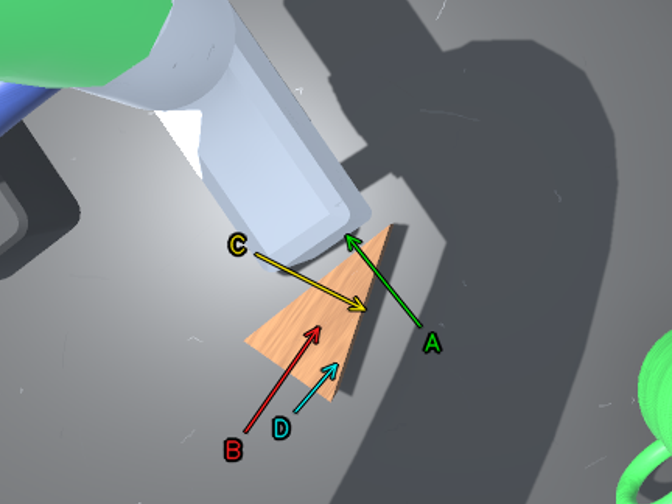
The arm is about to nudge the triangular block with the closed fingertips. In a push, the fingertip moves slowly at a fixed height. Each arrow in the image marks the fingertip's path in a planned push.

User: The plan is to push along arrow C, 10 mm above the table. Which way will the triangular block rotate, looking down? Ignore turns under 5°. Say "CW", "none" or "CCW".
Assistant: CW
